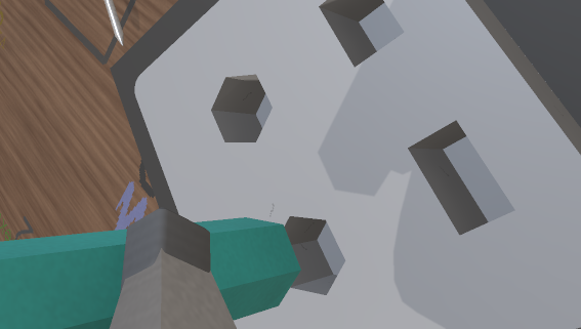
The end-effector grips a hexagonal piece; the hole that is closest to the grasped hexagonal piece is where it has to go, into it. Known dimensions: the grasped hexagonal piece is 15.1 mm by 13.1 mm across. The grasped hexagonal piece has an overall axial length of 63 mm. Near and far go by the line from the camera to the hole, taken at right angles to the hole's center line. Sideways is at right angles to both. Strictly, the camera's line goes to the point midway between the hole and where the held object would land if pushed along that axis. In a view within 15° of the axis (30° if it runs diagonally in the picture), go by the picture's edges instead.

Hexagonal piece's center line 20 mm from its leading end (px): (181, 276)

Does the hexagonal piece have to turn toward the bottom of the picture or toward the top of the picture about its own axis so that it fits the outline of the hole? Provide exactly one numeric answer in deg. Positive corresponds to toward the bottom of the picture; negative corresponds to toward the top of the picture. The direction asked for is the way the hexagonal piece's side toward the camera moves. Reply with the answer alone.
-3

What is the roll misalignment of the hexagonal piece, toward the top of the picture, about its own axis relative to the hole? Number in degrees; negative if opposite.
-3
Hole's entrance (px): (307, 254)

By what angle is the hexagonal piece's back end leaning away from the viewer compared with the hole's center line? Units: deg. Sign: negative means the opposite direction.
-2

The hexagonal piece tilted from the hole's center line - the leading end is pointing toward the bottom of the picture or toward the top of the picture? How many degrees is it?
1 degree down
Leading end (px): (261, 260)
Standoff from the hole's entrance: 14.5 mm
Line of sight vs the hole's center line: 32 degrees
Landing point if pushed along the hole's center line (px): (307, 250)
